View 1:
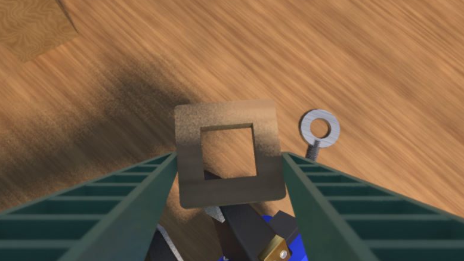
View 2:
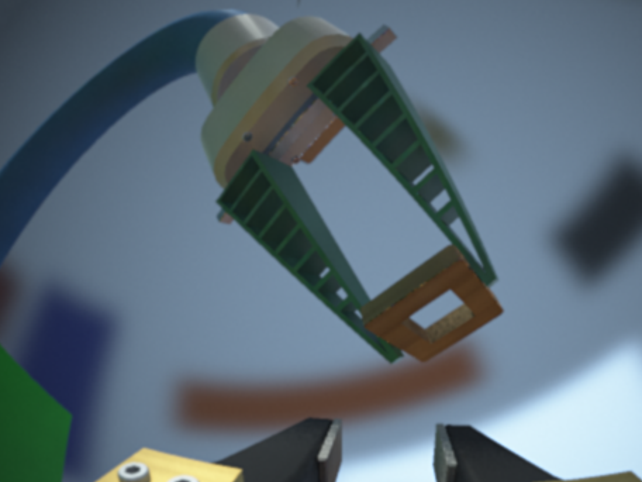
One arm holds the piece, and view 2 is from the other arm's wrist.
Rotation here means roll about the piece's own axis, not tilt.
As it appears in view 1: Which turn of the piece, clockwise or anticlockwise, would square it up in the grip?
Clockwise
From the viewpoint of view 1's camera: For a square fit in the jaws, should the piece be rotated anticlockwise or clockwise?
Clockwise
